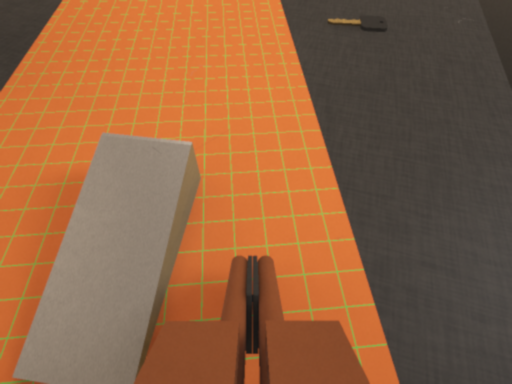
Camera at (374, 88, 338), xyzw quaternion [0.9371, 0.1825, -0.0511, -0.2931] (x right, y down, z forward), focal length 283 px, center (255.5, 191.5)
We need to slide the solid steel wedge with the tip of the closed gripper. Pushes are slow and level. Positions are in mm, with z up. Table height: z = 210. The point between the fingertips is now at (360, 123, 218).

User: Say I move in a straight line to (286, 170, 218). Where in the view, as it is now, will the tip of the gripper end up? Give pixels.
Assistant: (163, 153)

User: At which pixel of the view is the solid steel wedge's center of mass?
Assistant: (131, 222)

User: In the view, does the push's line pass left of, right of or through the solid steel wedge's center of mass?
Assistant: Right of it

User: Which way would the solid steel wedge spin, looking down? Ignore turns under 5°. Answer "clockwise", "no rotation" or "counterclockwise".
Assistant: counterclockwise
